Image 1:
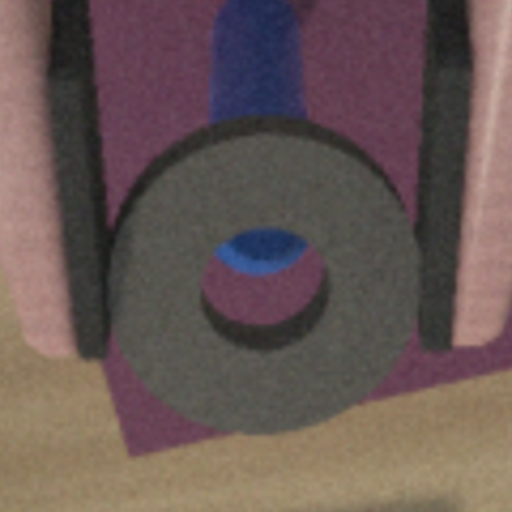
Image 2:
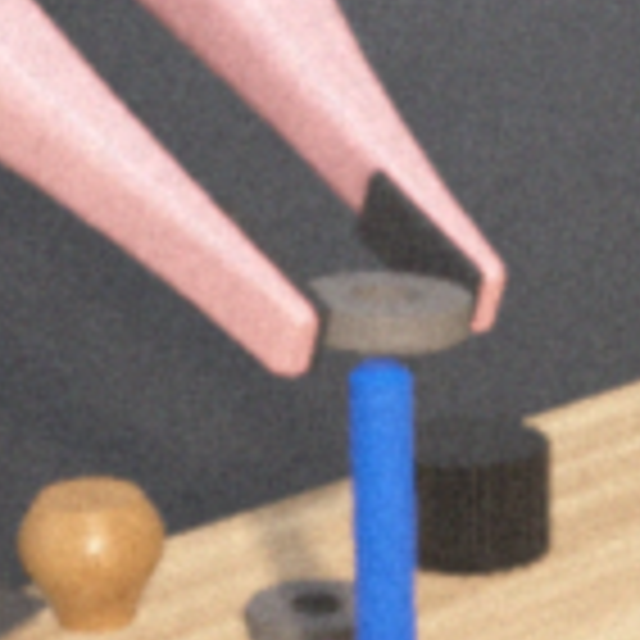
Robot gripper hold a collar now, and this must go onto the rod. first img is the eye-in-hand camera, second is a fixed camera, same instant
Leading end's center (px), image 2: (383, 331)
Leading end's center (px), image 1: (260, 265)
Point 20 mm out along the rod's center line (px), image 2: (376, 203)
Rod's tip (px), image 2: (379, 364)
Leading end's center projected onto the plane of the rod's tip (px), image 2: (384, 365)
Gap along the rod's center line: 4.3 mm

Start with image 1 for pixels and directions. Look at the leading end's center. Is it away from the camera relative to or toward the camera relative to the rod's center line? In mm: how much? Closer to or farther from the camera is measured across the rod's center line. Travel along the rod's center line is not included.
Away, 1.0 mm

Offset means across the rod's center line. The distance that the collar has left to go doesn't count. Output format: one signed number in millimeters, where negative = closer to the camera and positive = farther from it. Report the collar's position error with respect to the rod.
1.0
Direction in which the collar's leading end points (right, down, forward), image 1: [-0.04, -0.54, 0.84]
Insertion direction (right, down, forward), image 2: [0.03, 0.92, 0.38]
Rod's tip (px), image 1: (259, 229)

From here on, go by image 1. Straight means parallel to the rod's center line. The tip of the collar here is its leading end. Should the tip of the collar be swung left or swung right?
It should be swung right.

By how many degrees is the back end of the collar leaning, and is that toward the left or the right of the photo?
3.4°, toward the right.
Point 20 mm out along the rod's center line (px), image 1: (261, 341)
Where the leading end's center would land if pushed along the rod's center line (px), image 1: (259, 243)

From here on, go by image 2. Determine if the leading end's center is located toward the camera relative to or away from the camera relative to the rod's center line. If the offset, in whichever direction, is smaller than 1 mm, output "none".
none

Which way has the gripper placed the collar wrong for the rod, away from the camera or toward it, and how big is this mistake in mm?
Toward the camera, 0.8 mm.

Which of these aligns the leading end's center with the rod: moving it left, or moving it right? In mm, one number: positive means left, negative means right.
0.6
